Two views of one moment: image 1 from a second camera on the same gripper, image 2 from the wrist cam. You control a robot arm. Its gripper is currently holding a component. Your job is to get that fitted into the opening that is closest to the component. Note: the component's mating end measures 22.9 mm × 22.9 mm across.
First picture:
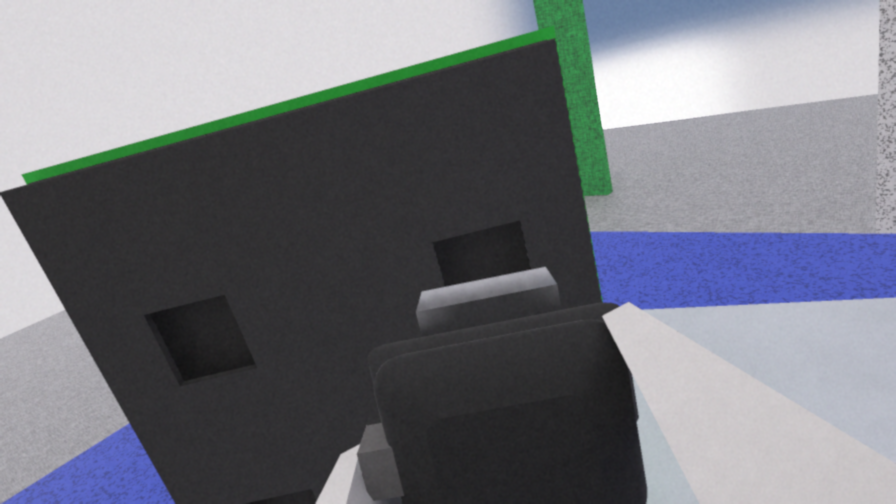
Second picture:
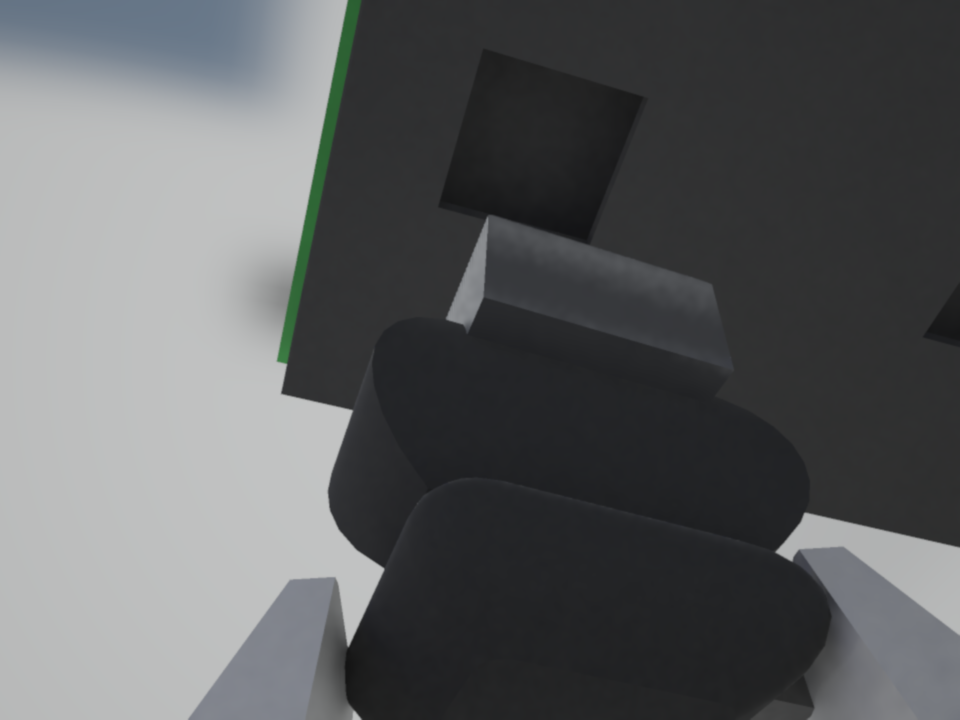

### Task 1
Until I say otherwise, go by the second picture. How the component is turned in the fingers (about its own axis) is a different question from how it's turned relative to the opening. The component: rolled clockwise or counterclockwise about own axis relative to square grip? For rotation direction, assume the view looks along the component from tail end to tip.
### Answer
Clockwise
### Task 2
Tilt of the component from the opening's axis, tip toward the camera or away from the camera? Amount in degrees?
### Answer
8° toward
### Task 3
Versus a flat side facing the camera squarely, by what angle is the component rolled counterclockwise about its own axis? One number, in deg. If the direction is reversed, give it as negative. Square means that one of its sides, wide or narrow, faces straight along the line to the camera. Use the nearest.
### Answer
-24
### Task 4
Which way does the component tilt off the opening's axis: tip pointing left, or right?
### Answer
Right
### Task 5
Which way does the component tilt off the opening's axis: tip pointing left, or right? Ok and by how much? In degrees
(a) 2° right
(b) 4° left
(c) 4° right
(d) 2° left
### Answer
c
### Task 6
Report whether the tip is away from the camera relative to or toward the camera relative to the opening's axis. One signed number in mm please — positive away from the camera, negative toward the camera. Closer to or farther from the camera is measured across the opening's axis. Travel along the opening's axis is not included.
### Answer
+4
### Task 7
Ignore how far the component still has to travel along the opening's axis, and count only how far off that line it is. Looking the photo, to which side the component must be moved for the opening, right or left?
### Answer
Right
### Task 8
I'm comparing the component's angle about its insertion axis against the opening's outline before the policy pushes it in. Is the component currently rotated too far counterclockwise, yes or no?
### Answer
No.
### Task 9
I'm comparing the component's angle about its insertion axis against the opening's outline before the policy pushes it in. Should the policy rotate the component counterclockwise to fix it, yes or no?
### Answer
Yes.
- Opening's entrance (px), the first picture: (486, 272)
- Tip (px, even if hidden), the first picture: (494, 335)
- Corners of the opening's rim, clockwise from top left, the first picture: (431, 242), (520, 220), (538, 300), (454, 321)
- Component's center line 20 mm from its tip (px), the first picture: (502, 382)
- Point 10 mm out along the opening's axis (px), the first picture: (489, 287)
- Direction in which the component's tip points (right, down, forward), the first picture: [0.03, -0.19, 0.98]
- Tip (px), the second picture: (557, 329)
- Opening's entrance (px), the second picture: (539, 154)
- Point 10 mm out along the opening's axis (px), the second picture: (544, 181)
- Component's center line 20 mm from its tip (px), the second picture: (562, 478)
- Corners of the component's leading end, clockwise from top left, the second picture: (492, 214), (701, 280), (609, 423), (427, 373)
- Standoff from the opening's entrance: 40 mm
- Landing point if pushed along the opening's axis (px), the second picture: (534, 181)
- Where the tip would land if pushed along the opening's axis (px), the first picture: (480, 259)
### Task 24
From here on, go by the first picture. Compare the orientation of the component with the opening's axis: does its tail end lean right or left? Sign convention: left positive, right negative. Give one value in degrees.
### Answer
0
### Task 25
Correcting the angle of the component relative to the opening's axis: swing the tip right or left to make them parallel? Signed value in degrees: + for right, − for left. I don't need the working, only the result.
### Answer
0
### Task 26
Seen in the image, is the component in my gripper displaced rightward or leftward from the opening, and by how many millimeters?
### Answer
Leftward, 1 mm
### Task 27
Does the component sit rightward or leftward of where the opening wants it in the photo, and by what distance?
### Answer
Leftward, 1 mm
